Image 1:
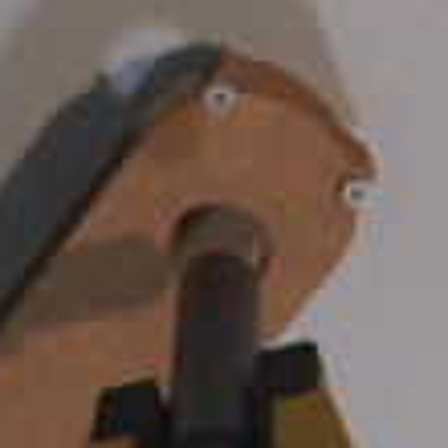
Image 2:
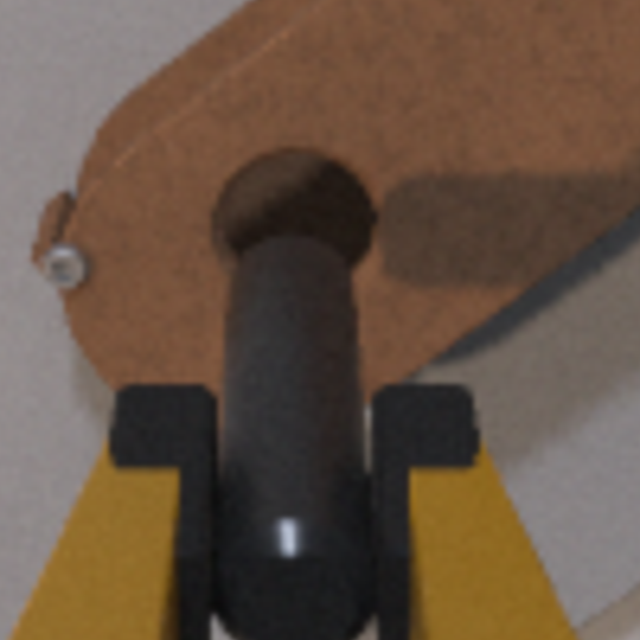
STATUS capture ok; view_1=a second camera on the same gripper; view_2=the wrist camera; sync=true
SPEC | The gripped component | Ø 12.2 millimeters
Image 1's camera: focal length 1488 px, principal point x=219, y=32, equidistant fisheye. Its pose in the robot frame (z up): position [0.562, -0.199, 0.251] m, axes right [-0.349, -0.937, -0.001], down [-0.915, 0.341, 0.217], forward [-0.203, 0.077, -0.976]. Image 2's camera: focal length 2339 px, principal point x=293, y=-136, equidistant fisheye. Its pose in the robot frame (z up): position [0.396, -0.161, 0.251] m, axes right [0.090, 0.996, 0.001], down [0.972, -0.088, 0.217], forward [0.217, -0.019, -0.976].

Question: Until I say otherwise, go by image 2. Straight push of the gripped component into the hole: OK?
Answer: Yes. It's lined up and straight, so push it straight in.
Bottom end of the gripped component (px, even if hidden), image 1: x=218, y=284
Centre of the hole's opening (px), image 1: x=213, y=252
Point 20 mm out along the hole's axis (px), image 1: x=213, y=301
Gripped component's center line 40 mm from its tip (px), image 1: x=217, y=405
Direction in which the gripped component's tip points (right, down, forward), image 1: [0.01, -0.22, 0.98]
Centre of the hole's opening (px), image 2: x=300, y=230
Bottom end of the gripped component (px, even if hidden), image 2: x=291, y=287
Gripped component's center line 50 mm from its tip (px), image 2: x=294, y=543
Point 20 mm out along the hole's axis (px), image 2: x=301, y=309
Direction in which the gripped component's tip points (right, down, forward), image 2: [-0.01, -0.22, 0.98]
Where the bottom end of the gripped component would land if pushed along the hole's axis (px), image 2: x=291, y=231
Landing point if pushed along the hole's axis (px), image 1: x=219, y=249

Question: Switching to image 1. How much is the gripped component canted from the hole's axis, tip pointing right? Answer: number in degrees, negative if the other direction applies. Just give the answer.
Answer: 0

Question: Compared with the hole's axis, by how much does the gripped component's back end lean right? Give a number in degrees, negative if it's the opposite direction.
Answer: 0
